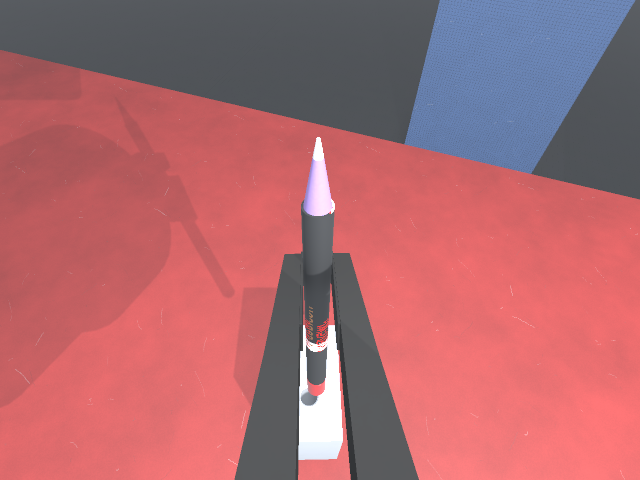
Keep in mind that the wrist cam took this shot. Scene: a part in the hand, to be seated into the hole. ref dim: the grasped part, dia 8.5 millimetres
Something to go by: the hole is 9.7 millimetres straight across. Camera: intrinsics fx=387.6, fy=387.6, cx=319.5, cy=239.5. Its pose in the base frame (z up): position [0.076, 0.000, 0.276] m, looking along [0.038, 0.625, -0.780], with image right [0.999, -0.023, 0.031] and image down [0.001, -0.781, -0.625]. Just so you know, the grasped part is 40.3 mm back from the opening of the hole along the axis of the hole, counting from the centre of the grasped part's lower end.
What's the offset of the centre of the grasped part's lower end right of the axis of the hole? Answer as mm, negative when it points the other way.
4

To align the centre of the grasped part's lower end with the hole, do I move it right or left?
left

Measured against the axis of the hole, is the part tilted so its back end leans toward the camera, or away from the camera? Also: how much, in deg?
away, 3.4 deg

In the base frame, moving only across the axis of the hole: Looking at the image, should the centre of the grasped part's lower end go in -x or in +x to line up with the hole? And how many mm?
-x, 3 mm

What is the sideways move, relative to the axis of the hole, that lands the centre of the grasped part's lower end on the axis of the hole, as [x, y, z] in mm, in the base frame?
[-3.1, 8.3, 0.0]

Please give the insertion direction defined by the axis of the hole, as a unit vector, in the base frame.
[0.00, 0.00, -1.00]

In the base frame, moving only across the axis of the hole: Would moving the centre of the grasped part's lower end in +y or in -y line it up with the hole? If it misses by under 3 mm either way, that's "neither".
+y

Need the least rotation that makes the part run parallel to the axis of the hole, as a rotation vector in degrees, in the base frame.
[3, 1, 0]

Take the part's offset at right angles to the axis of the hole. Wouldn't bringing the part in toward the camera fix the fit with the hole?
No

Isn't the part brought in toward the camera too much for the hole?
Yes
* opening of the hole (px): x=308, y=396
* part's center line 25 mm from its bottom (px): x=316, y=364
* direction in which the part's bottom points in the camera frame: [-0.01, 0.67, 0.74]
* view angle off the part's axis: 21.3 deg
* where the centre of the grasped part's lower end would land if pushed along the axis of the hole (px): x=314, y=411
